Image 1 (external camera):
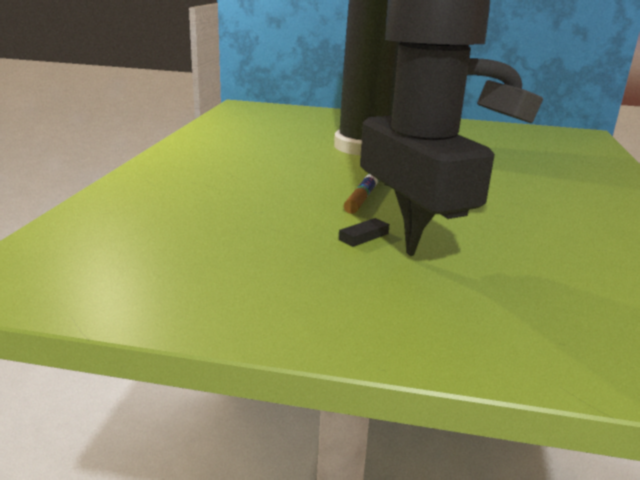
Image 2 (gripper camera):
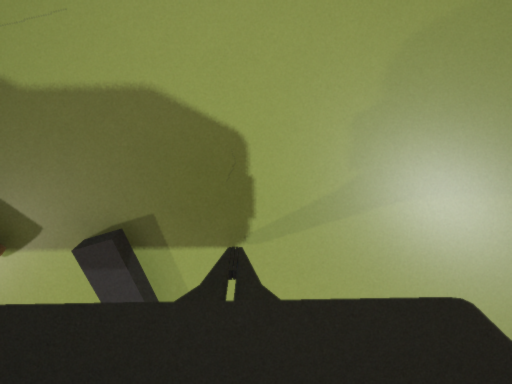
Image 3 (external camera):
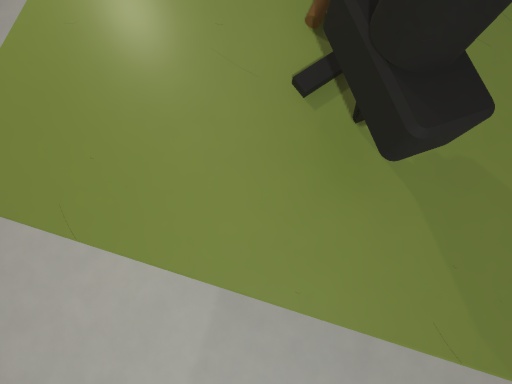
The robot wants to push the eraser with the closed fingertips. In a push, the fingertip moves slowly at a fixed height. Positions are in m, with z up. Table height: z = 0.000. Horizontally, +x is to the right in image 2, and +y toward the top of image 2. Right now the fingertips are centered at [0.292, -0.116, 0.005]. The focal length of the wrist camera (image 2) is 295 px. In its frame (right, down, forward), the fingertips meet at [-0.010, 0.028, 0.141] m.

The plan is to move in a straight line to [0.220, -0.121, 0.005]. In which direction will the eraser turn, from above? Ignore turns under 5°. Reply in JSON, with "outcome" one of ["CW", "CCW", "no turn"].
{"outcome": "CCW"}

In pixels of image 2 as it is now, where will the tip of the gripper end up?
[87, 259]

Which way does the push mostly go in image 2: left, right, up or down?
left

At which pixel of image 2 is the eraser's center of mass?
[120, 283]

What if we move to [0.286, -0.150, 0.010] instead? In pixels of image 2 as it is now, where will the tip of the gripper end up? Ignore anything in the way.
[225, 315]

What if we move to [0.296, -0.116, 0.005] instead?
[245, 250]
